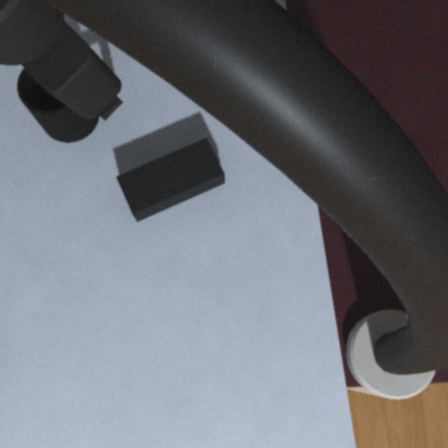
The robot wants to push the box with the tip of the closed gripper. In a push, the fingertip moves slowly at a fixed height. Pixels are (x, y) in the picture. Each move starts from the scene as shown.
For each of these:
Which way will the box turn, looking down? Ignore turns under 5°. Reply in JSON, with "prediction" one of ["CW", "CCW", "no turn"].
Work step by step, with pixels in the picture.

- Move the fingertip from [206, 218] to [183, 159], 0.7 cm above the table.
Center of mass: [171, 180]
Looking along the push, its line passes 2.2 cm right of the center of mass.
Pushing on the right turns it counterclockwise.
Answer: {"prediction": "CCW"}

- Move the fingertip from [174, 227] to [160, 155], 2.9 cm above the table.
Center of mass: [171, 180]
Looking along the push, its line passes 0.7 cm left of the center of mass.
Pushing on the left turns it clockwise.
Answer: {"prediction": "CW"}

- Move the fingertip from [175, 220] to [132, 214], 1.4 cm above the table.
Center of mass: [171, 180]
Looking along the push, its line passes 4.5 cm left of the center of mass.
Pushing on the left turns it clockwise.
Answer: {"prediction": "CW"}

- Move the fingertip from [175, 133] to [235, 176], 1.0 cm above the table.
Center of mass: [171, 180]
Looking along the push, its line passes 4.9 cm left of the center of mass.
Pushing on the left turns it clockwise.
Answer: {"prediction": "CW"}
